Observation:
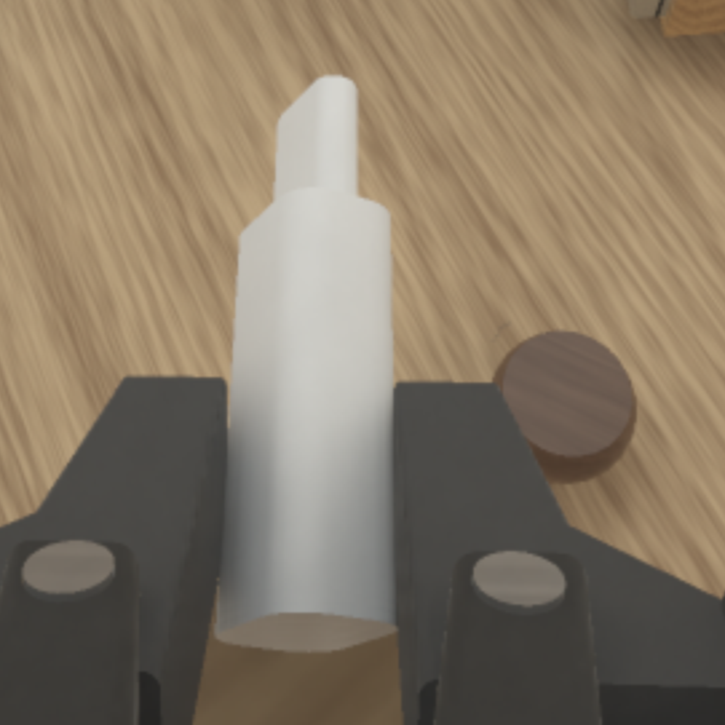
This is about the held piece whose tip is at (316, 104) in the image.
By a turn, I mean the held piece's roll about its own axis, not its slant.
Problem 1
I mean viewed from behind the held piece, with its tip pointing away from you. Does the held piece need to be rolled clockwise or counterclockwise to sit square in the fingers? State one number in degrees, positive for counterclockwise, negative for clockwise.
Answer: 29

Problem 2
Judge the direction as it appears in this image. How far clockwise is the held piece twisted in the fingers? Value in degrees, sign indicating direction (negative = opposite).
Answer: 29

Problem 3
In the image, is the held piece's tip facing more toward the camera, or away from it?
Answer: away
